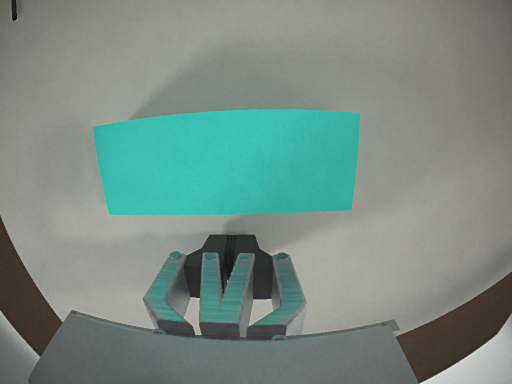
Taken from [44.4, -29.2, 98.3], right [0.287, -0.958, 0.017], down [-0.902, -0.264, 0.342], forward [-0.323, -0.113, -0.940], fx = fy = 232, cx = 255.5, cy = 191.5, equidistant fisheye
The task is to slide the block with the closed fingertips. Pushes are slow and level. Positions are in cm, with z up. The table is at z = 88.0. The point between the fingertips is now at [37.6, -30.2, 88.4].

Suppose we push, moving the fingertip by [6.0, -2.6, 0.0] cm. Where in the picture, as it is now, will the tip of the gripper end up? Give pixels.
[324, 153]

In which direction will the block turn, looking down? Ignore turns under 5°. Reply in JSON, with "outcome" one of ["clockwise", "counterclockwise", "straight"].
{"outcome": "counterclockwise"}
